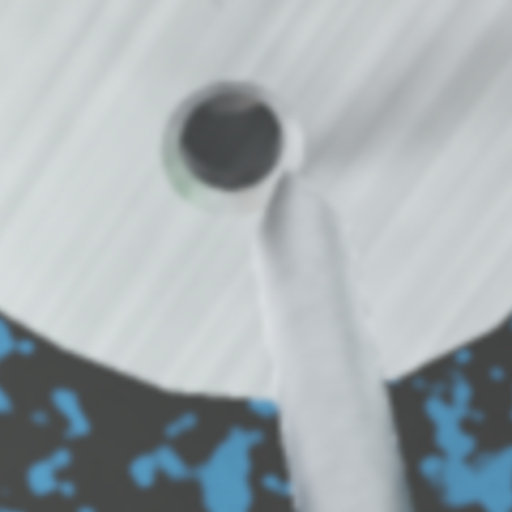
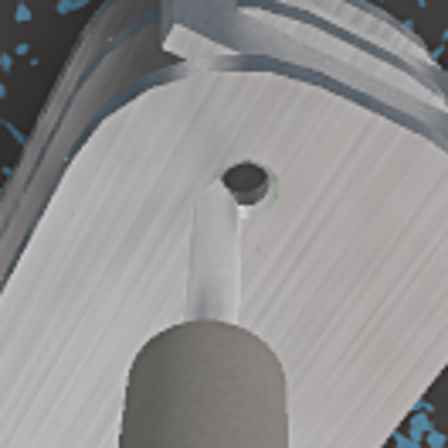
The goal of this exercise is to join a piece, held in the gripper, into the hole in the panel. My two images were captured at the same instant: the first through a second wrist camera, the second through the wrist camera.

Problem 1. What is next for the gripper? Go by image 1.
Swing the piece's tail end 3 degrees left and 7 degrees towards the camera, pivoting on its tip. Move the piece 3 mm left and 2 mm towards the camera. Then guide it straight in.
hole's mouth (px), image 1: (232, 149)
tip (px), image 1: (287, 174)
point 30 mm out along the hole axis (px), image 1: (250, 416)
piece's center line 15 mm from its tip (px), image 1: (318, 330)
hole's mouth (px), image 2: (245, 189)
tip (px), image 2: (218, 182)
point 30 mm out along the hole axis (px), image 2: (264, 366)
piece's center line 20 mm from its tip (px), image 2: (213, 273)
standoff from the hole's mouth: 0 mm
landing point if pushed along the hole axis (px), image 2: (218, 181)
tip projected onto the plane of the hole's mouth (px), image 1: (287, 172)
